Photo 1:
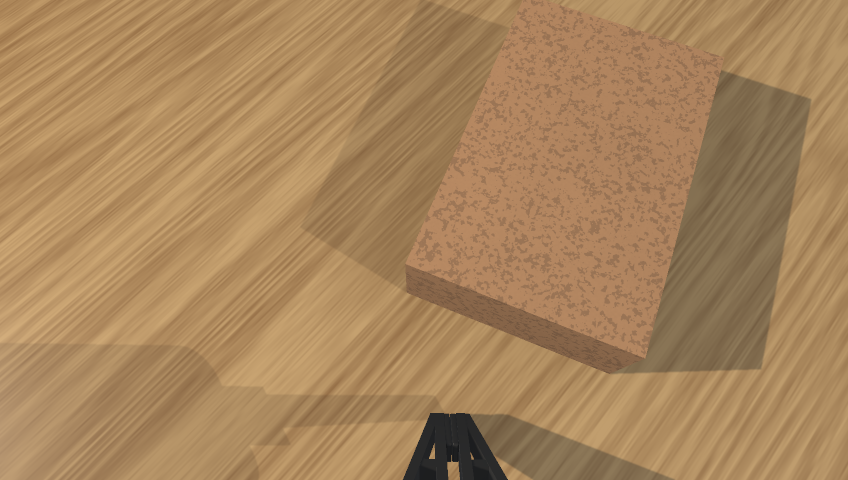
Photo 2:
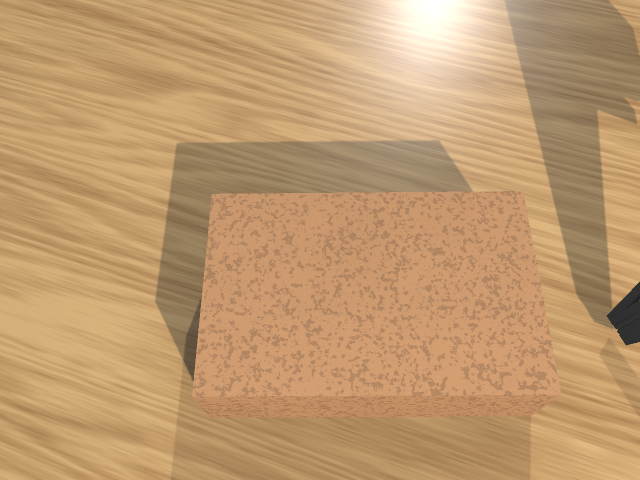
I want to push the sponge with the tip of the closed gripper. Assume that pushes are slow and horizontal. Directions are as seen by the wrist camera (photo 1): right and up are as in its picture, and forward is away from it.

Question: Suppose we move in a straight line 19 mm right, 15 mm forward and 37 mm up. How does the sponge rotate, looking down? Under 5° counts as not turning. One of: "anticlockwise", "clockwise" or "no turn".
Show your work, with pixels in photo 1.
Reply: The push goes from [449, 421] to [506, 294].
In photo 1, it goes mostly up.
The center of mass is at [565, 175]. Projected to the push's height, it's at [559, 186].
The push's line passes through the center of mass.
Pushing up, through the center of mass, slides it with almost no turn.
Answer: no turn
